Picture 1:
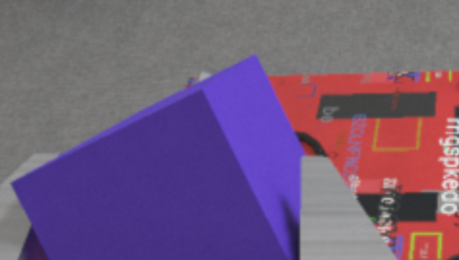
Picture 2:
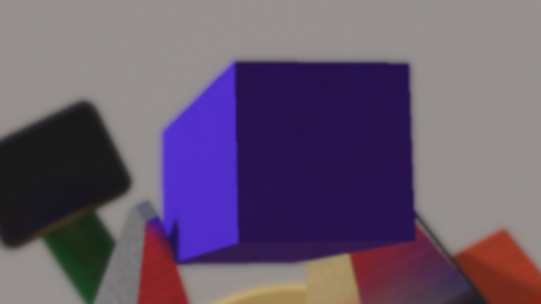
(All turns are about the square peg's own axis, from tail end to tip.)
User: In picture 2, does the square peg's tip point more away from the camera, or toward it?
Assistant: toward
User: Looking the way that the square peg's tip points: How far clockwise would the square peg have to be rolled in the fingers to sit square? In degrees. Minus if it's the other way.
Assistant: 26
